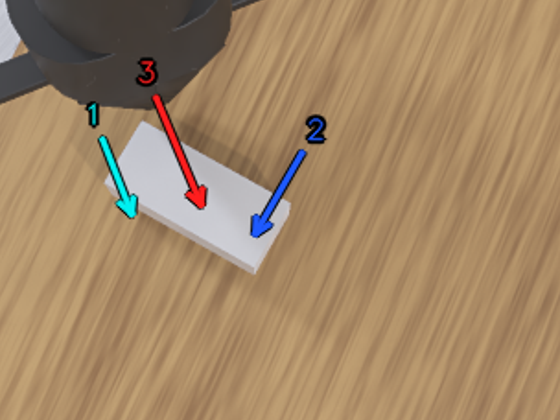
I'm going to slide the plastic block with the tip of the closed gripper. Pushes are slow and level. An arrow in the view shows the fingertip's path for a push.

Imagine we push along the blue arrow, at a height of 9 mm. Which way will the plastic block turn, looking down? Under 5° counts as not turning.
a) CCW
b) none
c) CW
c
